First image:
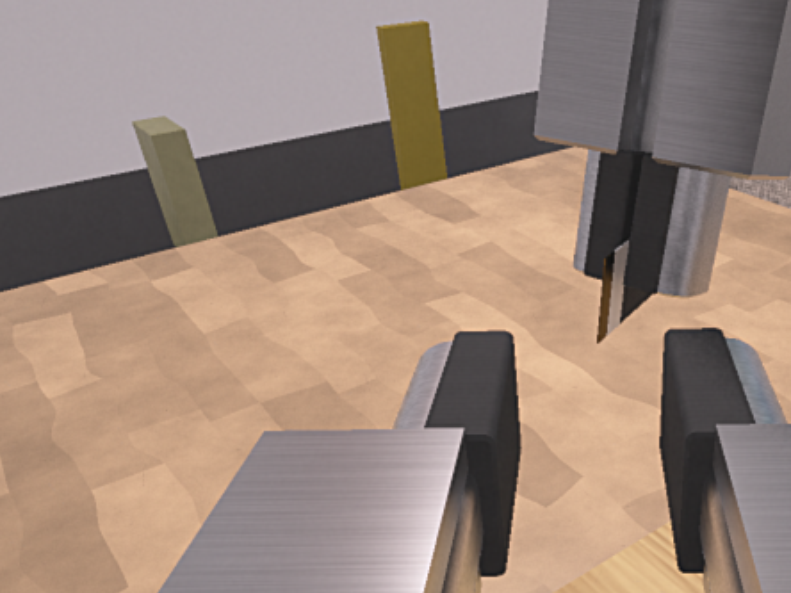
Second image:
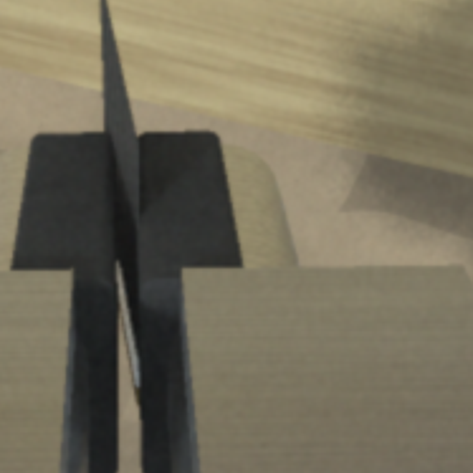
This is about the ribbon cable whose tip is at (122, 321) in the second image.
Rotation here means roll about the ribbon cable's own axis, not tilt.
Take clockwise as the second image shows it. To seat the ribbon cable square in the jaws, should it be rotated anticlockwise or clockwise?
Clockwise

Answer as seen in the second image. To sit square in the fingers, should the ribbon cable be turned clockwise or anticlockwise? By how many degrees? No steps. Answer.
Clockwise, 8 degrees

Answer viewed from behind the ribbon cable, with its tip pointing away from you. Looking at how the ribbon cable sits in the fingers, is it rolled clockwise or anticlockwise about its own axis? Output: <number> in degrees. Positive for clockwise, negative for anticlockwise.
-8

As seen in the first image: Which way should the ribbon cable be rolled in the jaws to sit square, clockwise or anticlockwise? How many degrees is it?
Anticlockwise, 8 degrees

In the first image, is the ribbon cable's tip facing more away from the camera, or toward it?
Toward
